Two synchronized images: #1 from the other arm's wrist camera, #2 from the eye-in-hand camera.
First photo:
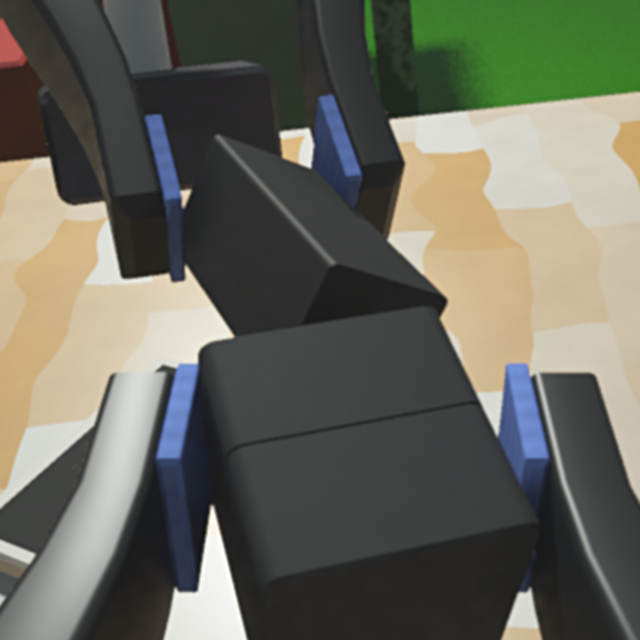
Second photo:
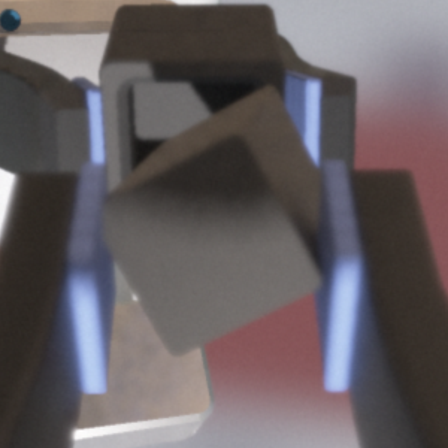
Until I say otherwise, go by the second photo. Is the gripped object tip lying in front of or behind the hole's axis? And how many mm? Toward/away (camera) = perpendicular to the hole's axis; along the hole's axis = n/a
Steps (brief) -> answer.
The second photo: tip at (246, 169), hole at (193, 147)
The first photo: tip at (361, 345), hole at (316, 402)
Let g be the gap along the axis, d the offset away from the second photo's camera, and s the offset to the right in the second photo
s ≈ 7.1 mm
In the second photo it looks 2.7 mm out along the axis: 0.39 g + 0.92 d - 0.06 s = 2.7
In the first photo it looks 4.5 mm out along the axis: 0.78 g + 0.6 d - 0.17 s = 4.5
Solving: g = 7.0 mm, d = 0.4 mm
Final answer: 0.4 mm behind
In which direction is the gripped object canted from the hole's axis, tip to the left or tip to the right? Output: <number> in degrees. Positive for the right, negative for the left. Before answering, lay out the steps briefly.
Tip at (246, 169)
30 mm back along its center line: (217, 224)
If it were straight, that would be at (255, 286)
The difference has a component of 36.9 px to the left
At about 9.48 px/mm, that's 36.9 / 9.48 = 3.9 mm
Its back end leans asin(3.9 / 30) = 7° that way, so its tip points to the right
Final answer: 7
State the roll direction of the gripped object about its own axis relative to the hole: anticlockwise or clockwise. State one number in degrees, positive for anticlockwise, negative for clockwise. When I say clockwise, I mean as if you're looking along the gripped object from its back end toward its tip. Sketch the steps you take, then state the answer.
Across its tip, its midline runs from (216, 113) to (277, 225)
Matched to the hole, that would run from (247, 106) to (245, 231)
So it's rolled about 30° anticlockwise
Final answer: 30
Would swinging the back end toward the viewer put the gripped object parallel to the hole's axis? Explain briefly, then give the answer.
Tip at (246, 169)
30 mm back along its center line: (217, 224)
If it were straight, that would be at (255, 286)
The difference has a component of 57.2 px toward the viewer
At about 8.28 px/mm, that's 57.2 / 8.28 = 6.9 mm
Its back end leans asin(6.9 / 30) = 13° that way, so its tip points away from the viewer
Final answer: no
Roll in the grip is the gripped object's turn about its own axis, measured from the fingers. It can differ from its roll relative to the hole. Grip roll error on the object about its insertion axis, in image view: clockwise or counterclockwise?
counterclockwise
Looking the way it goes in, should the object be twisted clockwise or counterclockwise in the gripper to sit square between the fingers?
It should be twisted clockwise in the gripper.
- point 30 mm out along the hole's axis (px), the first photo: (254, 227)
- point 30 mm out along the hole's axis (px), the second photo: (190, 252)
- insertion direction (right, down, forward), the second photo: [-0.01, -0.47, 0.88]
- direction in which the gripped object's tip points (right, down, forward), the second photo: [0.12, -0.25, 0.96]
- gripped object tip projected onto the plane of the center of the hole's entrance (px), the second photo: (245, 149)
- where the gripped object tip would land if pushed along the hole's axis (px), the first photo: (379, 389)
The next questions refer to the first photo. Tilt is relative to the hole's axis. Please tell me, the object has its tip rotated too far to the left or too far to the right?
Too far to the right.
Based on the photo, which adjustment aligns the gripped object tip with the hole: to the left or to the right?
left
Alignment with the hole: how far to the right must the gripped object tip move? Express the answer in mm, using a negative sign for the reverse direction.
-6.9
